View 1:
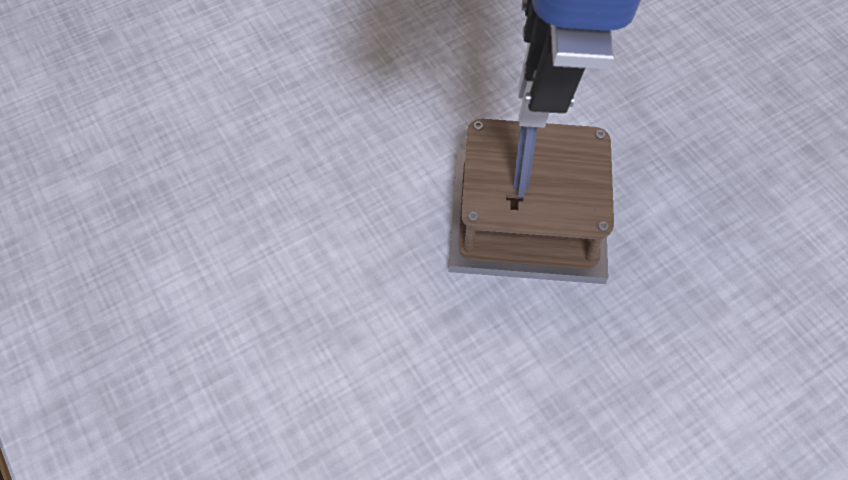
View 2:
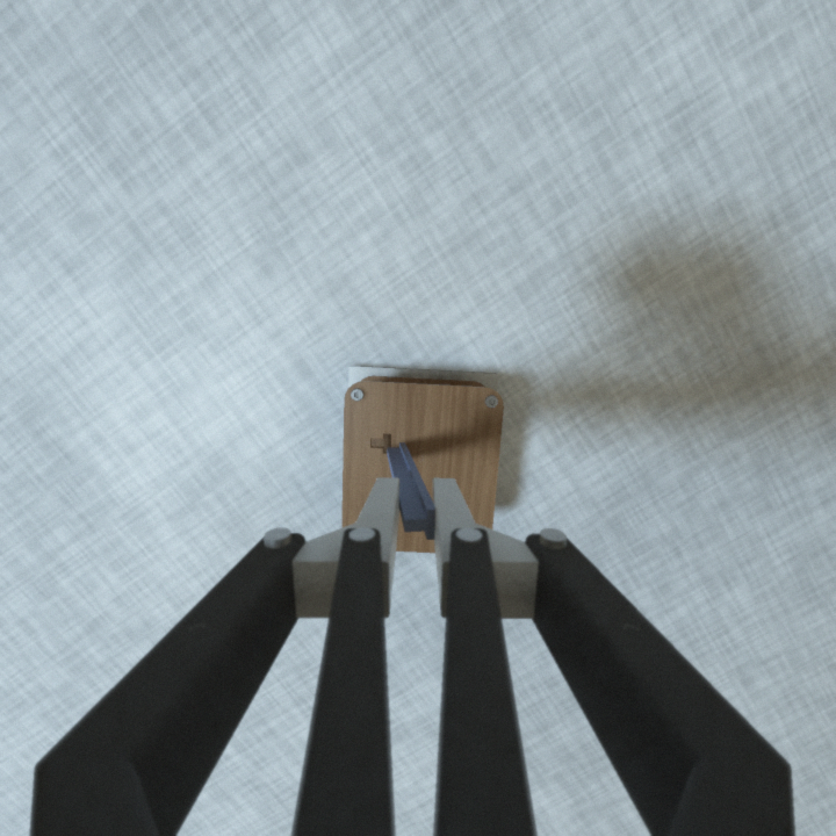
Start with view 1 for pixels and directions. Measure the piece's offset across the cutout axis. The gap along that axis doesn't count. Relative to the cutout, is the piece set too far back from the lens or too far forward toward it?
Too far back from the lens, 6.7 mm.
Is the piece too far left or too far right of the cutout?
right
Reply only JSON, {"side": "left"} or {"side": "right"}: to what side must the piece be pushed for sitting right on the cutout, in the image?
{"side": "left"}
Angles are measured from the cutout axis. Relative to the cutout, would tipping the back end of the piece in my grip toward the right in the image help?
Yes
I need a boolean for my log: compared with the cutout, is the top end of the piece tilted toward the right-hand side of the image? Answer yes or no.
no
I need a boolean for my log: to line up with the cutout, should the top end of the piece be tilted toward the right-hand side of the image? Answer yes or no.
yes
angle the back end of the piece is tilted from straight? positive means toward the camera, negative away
-7°
